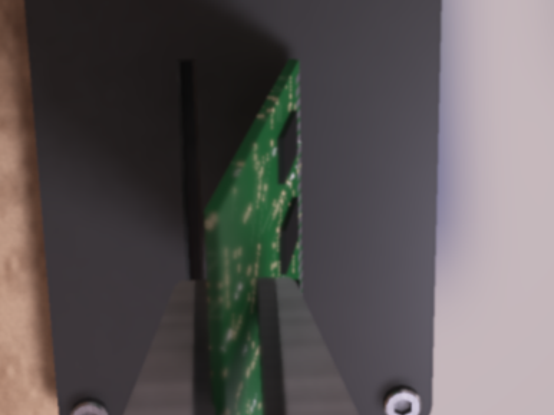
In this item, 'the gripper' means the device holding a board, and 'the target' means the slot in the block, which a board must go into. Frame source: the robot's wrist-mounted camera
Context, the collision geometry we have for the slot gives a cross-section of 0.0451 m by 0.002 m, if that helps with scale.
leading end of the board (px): (296, 191)
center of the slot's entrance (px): (191, 195)
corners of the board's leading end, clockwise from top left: (289, 60), (299, 60), (302, 312), (293, 312)
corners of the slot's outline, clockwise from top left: (179, 62), (192, 62), (202, 318), (190, 319)
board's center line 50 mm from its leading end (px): (239, 341)
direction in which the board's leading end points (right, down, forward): [0.16, -0.30, 0.94]
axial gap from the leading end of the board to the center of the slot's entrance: 1.8 mm
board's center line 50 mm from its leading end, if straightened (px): (322, 338)
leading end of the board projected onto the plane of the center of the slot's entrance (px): (295, 187)

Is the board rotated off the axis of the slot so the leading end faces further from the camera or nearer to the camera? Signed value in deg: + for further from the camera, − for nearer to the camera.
0

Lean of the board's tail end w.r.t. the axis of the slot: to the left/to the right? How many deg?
left, 12°

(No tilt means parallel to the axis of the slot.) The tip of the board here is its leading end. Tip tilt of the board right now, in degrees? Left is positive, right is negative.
-12°

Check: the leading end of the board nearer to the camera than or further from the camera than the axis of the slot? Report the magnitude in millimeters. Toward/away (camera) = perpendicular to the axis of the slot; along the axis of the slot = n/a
nearer, 0.3 mm
